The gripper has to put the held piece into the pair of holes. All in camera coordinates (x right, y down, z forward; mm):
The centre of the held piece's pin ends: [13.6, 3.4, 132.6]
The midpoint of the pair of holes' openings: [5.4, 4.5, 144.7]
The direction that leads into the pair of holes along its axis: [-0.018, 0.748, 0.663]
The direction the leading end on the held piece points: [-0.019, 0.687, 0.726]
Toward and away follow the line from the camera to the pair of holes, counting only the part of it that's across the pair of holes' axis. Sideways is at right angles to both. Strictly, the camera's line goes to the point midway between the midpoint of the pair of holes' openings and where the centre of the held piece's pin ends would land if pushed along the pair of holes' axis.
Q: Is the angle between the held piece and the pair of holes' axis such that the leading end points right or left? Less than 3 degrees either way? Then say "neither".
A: neither
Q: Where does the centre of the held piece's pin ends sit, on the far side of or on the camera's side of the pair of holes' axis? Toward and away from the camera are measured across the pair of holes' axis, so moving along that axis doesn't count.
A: camera's side
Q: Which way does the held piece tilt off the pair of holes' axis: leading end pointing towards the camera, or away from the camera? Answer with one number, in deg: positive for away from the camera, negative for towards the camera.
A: 5
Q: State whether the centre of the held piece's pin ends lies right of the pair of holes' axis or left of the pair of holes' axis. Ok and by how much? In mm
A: right, 8.8 mm
